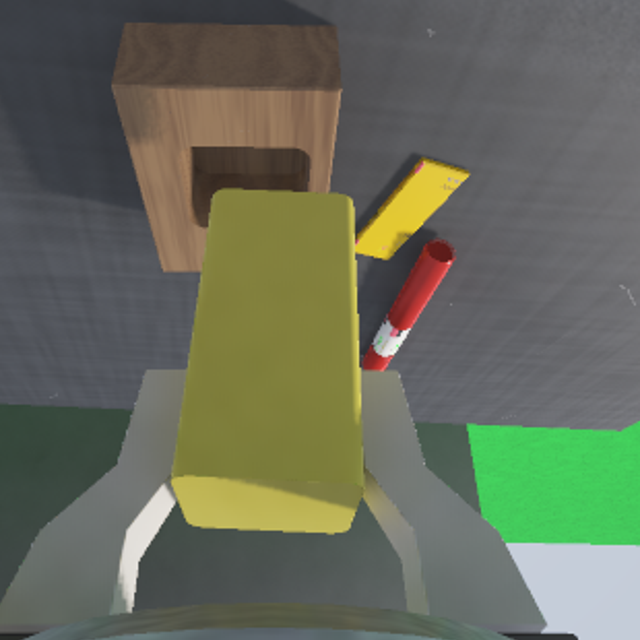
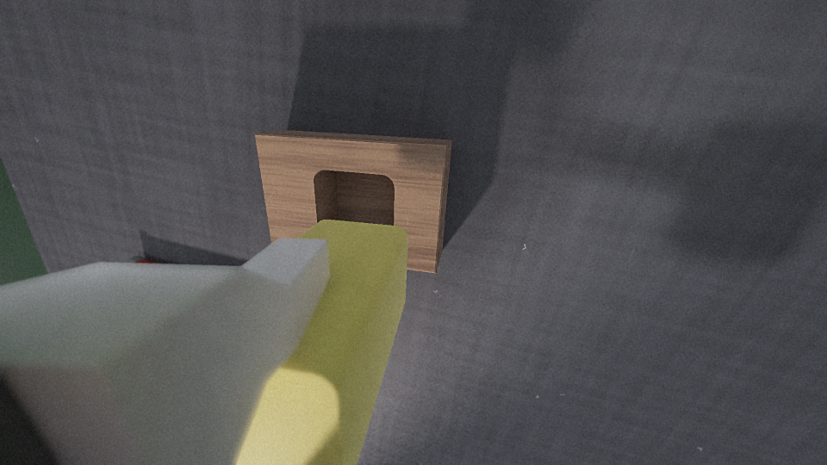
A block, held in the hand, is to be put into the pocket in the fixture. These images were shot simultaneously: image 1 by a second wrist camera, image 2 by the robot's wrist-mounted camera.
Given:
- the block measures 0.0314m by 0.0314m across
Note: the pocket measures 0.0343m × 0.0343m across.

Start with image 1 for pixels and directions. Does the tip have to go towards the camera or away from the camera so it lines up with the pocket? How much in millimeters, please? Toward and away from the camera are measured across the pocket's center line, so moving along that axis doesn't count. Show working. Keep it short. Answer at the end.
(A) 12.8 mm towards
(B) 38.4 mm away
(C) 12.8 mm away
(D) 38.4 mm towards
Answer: Image 1: tip at (281, 237), pocket at (246, 191)
Image 2: tip at (362, 265), pocket at (354, 213)
Let g be the gap along the axis, d the offset away from image 1's camera, and s the offset to the right in image 1
s ≈ 9.3 mm
In image 1 it looks 10.4 mm out along the axis: 0.76 g + 0.64 d - 0.02 s = 10.4
In image 2 it looks 15.5 mm across the axis (down is positive): -0.68 d + 0.73 s = 15.5
Solving: g = 24.7 mm, d = -12.8 mm
Answer: C
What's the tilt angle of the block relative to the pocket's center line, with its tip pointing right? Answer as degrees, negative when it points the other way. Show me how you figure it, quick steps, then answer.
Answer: Tip at (281, 237)
50 mm back along its center line: (271, 439)
If it were straight, that would be at (281, 446)
The difference has a component of 11.0 px left
At about 5.2 px/mm, that's 11.0 / 5.2 = 2.1 mm
Its tail end leans asin(2.1 / 50) = 2° that way, so its tip points right
Answer: 2
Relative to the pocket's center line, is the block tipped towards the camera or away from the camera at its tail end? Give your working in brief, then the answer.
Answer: If it were straight, the block would be seen about 54° from end-on
It's seen about 50° from end-on
Its tail end leans 54 - 50 = 4° towards the camera, so its tip points away from the camera
Answer: Towards
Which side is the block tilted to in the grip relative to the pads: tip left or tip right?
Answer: Right
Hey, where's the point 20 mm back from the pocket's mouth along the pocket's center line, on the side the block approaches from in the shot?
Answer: (243, 250)
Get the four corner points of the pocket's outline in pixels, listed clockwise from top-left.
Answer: (175, 146), (311, 147), (305, 229), (190, 227)
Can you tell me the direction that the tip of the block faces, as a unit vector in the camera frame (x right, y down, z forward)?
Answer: [0.04, -0.81, 0.59]
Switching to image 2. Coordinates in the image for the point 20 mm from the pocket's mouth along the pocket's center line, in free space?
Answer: (332, 230)
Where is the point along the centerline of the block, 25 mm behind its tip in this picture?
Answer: (334, 305)
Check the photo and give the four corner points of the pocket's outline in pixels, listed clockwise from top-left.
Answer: (312, 168), (394, 175), (393, 256), (319, 246)
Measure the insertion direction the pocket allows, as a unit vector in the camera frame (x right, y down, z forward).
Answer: [0.22, -0.37, 0.90]
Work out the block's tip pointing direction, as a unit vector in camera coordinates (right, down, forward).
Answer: [0.15, -0.34, 0.93]
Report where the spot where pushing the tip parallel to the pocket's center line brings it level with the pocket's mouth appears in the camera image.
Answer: (383, 238)
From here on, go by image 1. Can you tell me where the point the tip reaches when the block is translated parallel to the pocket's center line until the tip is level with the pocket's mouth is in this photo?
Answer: (281, 160)
